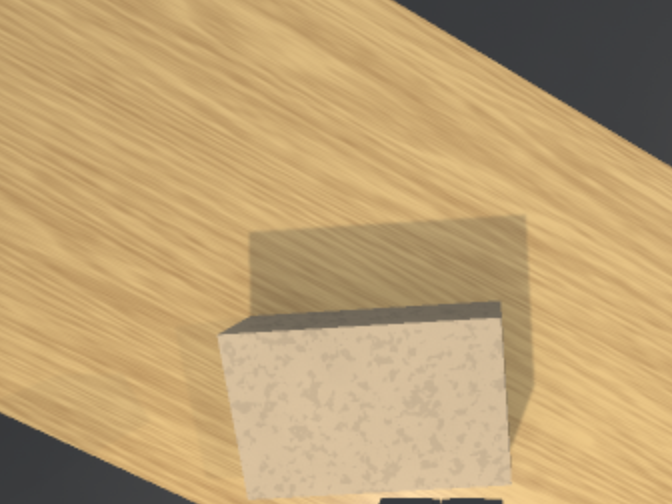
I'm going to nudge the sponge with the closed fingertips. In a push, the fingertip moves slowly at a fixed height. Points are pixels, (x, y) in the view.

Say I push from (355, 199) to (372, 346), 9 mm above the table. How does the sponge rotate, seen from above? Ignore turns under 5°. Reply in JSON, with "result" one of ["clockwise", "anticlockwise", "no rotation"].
{"result": "no rotation"}
